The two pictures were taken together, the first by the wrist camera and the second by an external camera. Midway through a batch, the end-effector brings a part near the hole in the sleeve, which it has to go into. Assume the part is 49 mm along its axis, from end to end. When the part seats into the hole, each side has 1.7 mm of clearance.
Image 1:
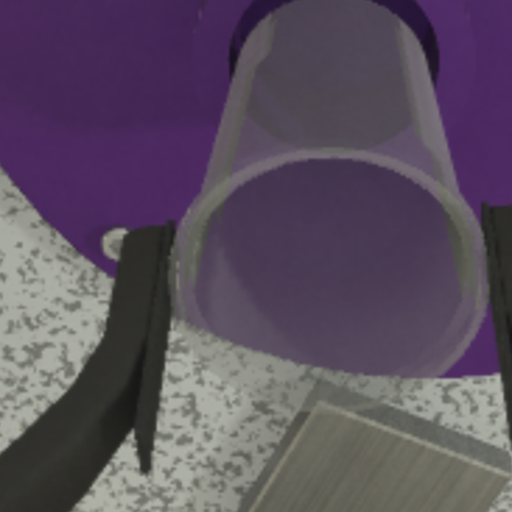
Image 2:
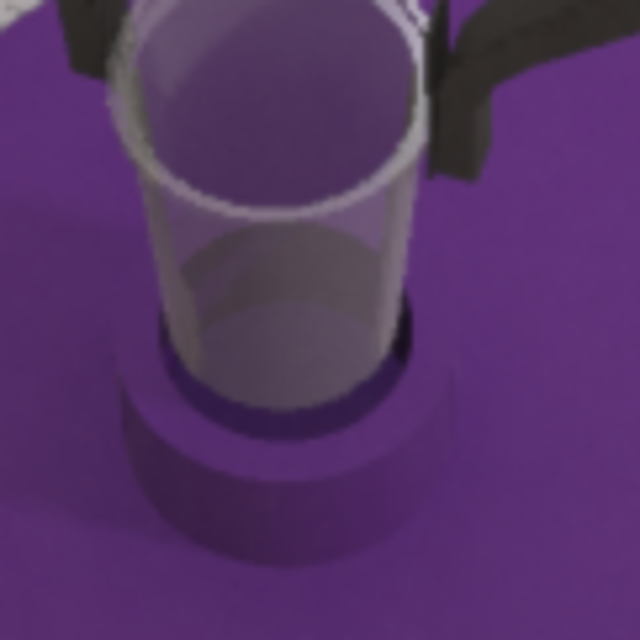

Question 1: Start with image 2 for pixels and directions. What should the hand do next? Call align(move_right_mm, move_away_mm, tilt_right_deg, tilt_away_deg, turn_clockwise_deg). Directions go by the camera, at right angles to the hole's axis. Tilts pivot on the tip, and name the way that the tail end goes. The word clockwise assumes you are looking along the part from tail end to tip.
align(0.3, 0.0, 0, 0, 0)
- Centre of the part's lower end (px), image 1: [332, 80]
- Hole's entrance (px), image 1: [334, 63]
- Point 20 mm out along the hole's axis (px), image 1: [333, 131]
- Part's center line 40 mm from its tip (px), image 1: [330, 240]
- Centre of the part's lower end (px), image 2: [282, 308]
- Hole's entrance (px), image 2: [285, 329]
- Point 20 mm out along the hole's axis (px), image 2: [283, 242]
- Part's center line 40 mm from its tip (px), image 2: [276, 122]
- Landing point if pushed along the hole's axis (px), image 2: [282, 329]
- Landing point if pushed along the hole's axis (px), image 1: [332, 64]

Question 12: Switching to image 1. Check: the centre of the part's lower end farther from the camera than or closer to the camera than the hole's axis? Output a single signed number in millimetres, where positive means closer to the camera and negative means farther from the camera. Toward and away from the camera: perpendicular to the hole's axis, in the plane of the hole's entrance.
0
